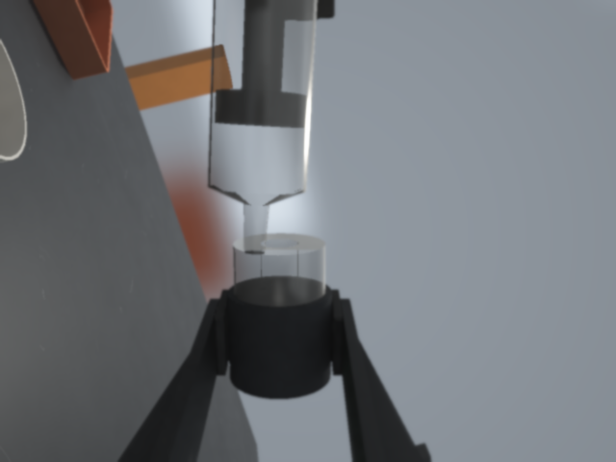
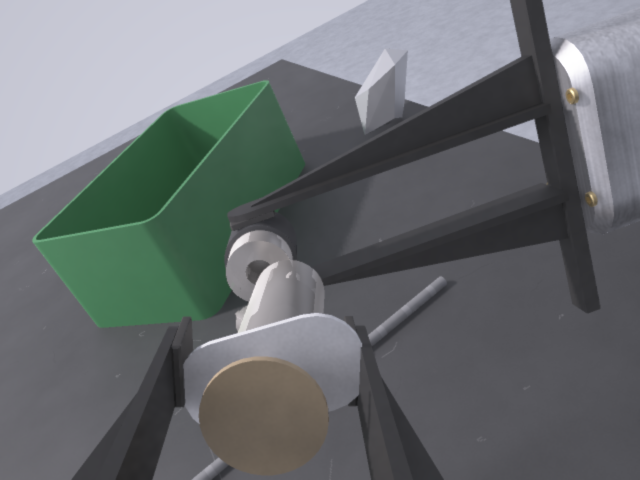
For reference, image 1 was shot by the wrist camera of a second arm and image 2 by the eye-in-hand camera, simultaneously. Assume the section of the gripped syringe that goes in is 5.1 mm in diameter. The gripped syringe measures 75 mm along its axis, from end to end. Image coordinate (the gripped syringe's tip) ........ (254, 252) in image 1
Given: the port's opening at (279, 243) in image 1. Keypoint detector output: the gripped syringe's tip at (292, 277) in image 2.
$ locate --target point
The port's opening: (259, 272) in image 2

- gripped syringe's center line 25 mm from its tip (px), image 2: (286, 310)
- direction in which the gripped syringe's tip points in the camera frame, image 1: [-0.05, 0.98, 0.16]
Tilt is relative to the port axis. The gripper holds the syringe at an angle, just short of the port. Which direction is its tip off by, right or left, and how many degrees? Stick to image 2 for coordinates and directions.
Right, 4 degrees
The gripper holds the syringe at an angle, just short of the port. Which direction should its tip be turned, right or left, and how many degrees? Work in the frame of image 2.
Left, 4 degrees
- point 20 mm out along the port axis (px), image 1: (278, 148)
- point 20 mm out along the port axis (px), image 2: (255, 299)
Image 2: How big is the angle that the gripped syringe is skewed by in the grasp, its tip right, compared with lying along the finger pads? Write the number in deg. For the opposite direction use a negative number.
4
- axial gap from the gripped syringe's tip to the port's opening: 0.3 mm
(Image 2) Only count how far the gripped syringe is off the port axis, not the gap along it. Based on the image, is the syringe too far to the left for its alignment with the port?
No
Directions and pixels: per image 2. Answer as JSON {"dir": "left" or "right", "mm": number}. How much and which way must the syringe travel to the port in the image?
{"dir": "left", "mm": 9.9}
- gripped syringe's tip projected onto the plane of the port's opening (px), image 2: (292, 277)
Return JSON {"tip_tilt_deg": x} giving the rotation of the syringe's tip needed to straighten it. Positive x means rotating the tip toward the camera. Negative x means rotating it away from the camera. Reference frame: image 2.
{"tip_tilt_deg": 2}
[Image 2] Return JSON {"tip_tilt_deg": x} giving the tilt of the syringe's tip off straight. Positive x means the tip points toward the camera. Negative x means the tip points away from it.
{"tip_tilt_deg": -2}
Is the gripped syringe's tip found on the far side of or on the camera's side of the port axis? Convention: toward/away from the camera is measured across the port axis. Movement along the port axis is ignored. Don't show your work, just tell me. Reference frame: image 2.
far side
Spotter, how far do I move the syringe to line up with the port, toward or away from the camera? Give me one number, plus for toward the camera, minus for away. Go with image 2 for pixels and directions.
+1.0 mm
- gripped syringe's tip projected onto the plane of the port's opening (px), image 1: (254, 254)
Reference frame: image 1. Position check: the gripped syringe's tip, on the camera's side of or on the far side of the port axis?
camera's side
